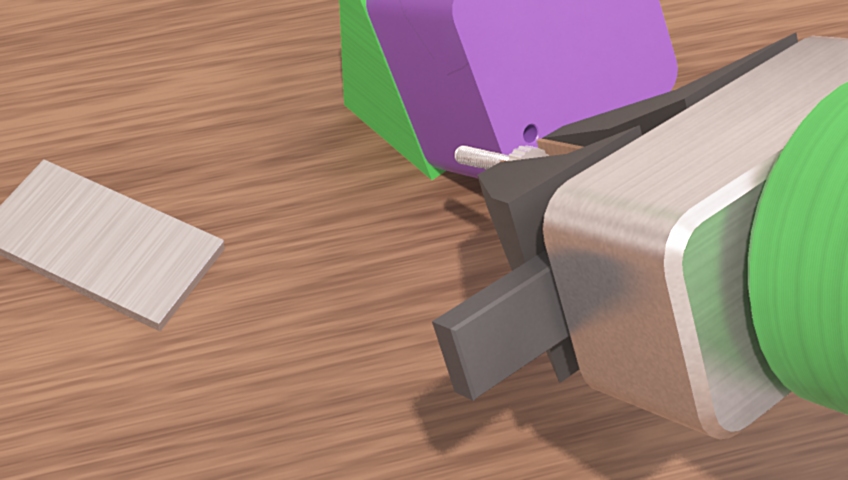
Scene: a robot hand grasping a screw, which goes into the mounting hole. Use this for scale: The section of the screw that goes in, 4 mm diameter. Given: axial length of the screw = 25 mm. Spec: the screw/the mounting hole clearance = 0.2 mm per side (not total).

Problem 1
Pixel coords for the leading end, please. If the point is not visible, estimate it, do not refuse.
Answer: [461, 154]
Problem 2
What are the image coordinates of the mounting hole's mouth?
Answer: [531, 133]
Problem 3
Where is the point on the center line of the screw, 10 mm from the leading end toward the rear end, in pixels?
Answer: [489, 160]
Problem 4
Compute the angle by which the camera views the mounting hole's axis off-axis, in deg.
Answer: 40.5°
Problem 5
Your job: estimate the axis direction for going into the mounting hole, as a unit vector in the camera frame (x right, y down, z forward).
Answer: [-0.58, -0.19, 0.80]
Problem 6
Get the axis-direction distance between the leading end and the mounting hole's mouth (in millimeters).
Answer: 6.0 mm
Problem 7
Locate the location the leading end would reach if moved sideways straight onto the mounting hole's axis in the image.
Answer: [547, 137]
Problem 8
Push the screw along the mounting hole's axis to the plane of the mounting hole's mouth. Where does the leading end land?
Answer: [445, 150]
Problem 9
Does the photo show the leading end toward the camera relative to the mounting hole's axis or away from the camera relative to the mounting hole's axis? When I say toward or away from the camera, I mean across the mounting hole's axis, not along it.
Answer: toward
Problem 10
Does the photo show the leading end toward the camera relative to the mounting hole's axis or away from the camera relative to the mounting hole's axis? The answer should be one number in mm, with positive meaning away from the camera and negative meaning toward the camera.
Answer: -23.5
